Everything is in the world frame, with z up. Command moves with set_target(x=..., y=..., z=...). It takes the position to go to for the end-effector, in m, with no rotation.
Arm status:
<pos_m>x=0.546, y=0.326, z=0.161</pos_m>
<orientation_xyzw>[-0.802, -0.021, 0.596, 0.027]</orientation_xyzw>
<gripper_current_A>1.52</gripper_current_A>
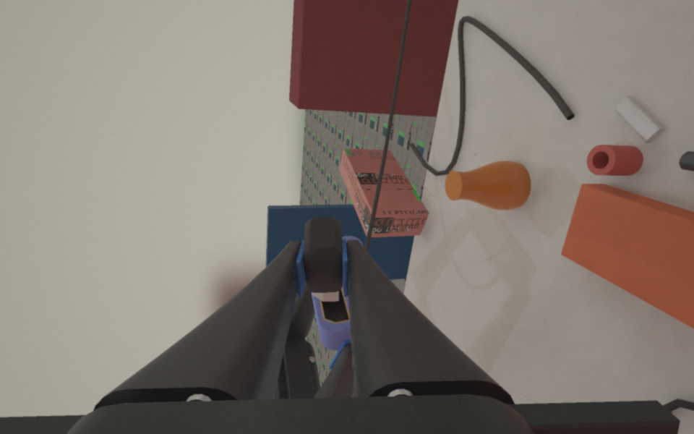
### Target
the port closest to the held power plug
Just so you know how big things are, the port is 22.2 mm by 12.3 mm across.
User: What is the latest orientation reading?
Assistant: [-0.802, -0.021, 0.596, 0.027]

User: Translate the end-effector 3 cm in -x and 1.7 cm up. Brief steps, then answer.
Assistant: Now at x=0.546, y=0.326, z=0.161
Move by x=-0.030, y=0.000, z=0.017
x: 0.546 - 0.030 = 0.516
y: 0.326 + 0.000 = 0.326
z: 0.161 + 0.017 = 0.178
Answer: set_target(x=0.516, y=0.326, z=0.178)
